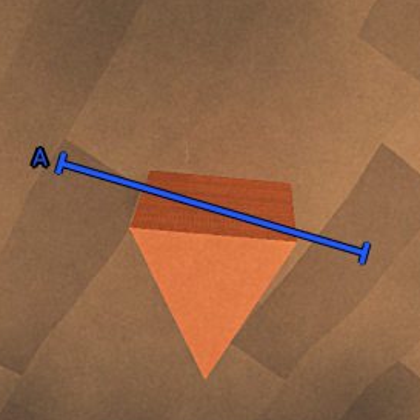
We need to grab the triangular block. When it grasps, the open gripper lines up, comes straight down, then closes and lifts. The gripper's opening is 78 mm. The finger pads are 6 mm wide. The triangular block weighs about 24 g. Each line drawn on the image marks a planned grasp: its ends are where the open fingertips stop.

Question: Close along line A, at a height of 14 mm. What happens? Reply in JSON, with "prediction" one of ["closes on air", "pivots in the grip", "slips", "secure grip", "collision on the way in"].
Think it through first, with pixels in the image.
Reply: Open fingertips: (61, 163) and (364, 253)
Way in: clear.
The fingers overlap it by 22 mm from their tips.
Width at the pads: 34 mm
Once gripped, the pads press on it about 5° from head-on.
Weight: about 24 g
Center of mass: (214, 252), 12 mm horizontally from the middle of where it's gripped
The pads can hold that.
Answer: {"prediction": "secure grip"}
